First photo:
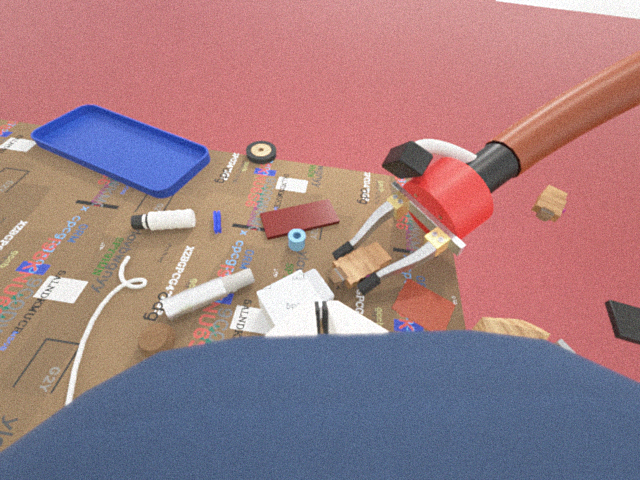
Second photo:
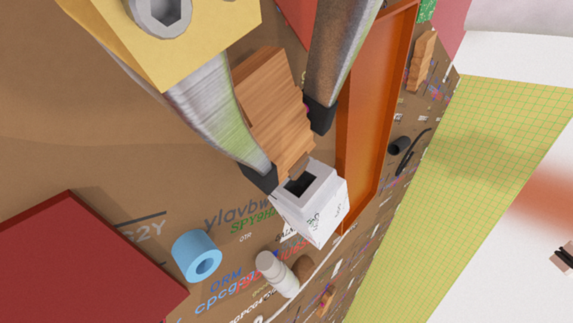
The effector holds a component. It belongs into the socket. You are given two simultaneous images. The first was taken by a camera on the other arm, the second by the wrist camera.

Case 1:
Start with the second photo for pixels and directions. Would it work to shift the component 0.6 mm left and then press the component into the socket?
Yes. It's already straight, so go ahead.
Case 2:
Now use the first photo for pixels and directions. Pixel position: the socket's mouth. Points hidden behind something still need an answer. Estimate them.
[321, 285]
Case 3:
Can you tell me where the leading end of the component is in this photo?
[331, 281]
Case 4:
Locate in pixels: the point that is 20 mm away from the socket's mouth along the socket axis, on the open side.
[338, 276]
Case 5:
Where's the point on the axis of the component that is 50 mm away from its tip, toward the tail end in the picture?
[369, 259]
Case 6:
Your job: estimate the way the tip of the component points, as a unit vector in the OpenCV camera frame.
[-0.84, 0.40, -0.37]
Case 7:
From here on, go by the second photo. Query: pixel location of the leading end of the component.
[296, 172]
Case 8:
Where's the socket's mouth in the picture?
[299, 182]
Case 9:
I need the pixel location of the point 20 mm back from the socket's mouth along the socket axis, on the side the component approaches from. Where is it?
[291, 163]
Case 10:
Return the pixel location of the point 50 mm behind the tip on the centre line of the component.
[267, 106]
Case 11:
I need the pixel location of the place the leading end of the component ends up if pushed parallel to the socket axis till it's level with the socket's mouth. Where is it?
[300, 182]
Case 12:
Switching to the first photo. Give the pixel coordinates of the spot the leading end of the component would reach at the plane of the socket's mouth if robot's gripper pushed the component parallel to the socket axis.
[322, 285]
